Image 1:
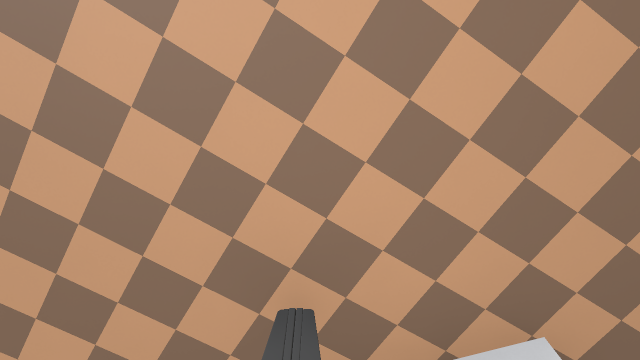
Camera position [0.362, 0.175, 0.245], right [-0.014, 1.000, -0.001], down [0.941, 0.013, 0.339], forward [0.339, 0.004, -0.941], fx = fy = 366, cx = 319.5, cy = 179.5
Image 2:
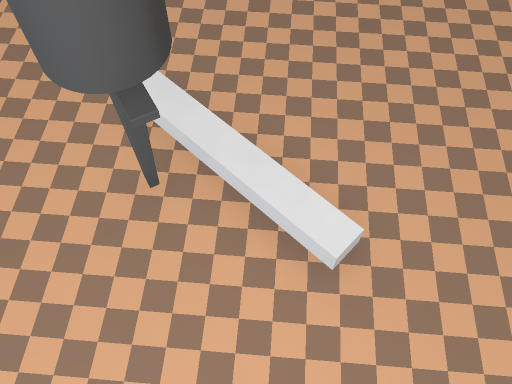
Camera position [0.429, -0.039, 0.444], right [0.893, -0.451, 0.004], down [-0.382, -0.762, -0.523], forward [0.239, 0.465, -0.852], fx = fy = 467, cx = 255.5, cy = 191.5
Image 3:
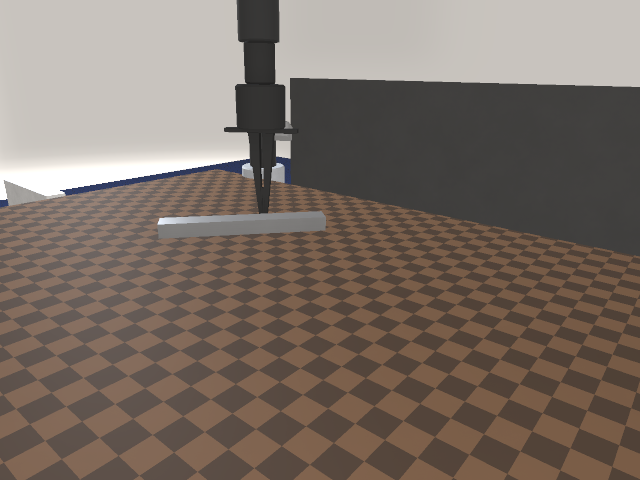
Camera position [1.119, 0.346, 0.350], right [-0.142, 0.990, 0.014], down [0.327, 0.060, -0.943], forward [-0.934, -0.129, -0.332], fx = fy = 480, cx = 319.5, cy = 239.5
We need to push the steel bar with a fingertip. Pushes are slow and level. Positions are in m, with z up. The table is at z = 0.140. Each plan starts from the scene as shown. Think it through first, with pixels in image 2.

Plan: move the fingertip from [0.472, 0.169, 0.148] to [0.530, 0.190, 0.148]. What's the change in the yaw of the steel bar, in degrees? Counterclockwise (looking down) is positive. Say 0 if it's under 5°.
Center of mass: [233, 158]
Path: [181, 165] to [237, 121]
Looking along the push, its line passes 0.025 m left of the center of mass.
Pushing on the left turns it clockwise.
Answer: -24

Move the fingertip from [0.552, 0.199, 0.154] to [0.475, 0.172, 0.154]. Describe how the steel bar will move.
Center of mass: [233, 158]
Path: [256, 99] to [183, 157]
Looking along the push, its line passes 0.026 m right of the center of mass.
Pushing on the right turns it counterclockwise.
Answer: It slides, and turns counterclockwise by about 25° (seen from above).
